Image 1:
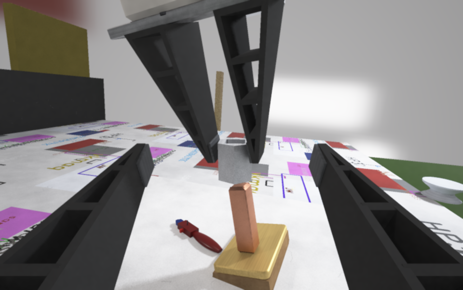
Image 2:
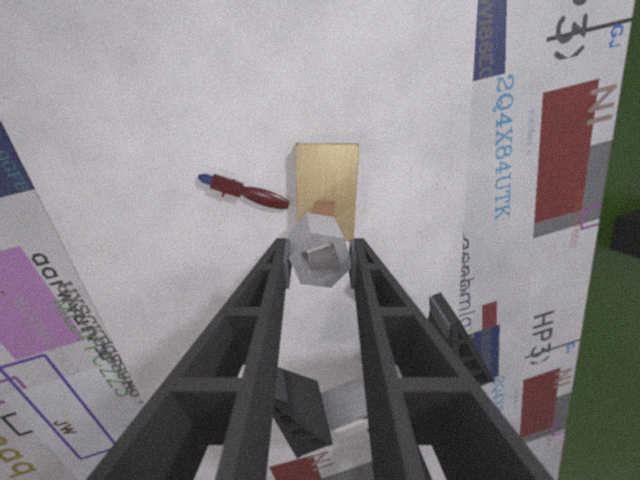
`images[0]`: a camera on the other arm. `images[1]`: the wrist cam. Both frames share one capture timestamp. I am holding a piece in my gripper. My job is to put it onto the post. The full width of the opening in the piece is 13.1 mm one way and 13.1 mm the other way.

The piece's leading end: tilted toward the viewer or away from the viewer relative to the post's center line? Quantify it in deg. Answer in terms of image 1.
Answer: Away, 7 deg
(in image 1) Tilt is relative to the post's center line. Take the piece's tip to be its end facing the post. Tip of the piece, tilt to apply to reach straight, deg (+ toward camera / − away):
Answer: 7°
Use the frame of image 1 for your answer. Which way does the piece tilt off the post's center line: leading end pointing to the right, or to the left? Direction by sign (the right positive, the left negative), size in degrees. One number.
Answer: -8
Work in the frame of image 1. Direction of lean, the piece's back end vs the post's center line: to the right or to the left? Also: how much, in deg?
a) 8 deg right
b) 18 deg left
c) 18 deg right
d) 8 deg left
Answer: a
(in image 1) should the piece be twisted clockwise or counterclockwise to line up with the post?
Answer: clockwise
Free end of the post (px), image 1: (239, 184)
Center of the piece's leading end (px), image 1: (235, 177)
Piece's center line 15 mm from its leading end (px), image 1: (235, 156)
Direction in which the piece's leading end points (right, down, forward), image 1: [0.01, 0.97, 0.23]
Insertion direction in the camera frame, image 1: [0.15, 0.98, 0.12]
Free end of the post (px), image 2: (320, 233)
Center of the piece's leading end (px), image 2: (315, 236)
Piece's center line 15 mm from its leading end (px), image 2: (318, 250)
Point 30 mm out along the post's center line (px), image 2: (315, 258)
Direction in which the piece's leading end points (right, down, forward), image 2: [-0.11, -0.38, 0.92]
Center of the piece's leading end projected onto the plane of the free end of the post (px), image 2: (316, 233)
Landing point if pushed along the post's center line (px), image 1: (236, 184)
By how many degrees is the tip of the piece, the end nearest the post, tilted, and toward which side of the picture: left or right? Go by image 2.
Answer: 10° to the left
